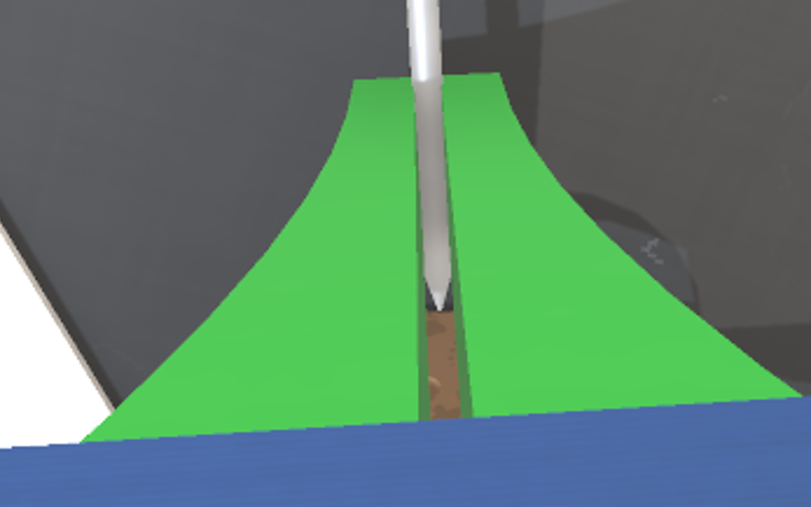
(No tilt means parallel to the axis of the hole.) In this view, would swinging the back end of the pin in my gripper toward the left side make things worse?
Yes
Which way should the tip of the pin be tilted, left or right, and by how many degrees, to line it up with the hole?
Left, 2 degrees
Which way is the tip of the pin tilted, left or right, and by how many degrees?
Right, 2 degrees
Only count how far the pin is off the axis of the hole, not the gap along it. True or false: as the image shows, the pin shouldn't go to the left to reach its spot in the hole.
False
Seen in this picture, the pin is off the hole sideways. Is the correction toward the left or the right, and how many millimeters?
Toward the left, 1.9 mm
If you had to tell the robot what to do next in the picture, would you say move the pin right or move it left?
I'd say move it left.
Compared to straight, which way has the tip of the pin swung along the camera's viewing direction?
Toward the camera
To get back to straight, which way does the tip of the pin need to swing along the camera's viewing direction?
Away from the camera
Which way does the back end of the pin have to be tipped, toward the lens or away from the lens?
Toward the lens
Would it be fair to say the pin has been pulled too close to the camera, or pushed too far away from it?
pushed
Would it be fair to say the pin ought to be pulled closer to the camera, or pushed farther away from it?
pulled
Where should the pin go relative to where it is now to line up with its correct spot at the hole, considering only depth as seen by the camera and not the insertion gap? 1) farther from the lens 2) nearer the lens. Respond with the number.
2
